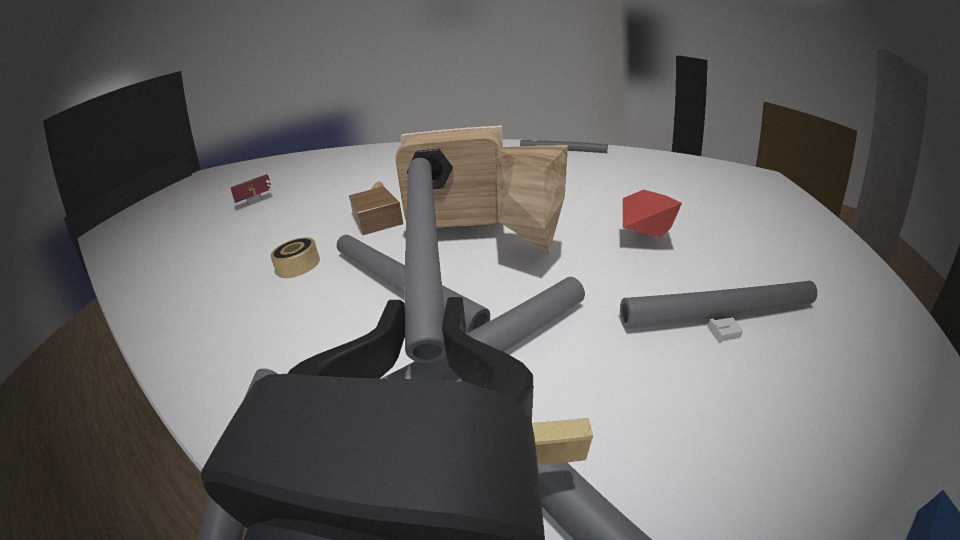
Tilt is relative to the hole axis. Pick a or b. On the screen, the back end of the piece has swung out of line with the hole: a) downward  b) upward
a
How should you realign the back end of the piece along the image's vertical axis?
Tilt it up
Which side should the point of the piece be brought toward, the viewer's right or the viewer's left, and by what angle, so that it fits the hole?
The viewer's right, 10°
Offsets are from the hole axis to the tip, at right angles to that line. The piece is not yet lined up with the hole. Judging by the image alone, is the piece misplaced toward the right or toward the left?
Toward the left
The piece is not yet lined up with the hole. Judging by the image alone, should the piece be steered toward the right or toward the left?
Toward the right
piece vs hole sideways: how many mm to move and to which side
5.6 mm, right
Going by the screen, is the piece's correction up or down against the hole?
The correction is down on the screen.
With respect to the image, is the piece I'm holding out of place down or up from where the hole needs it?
up
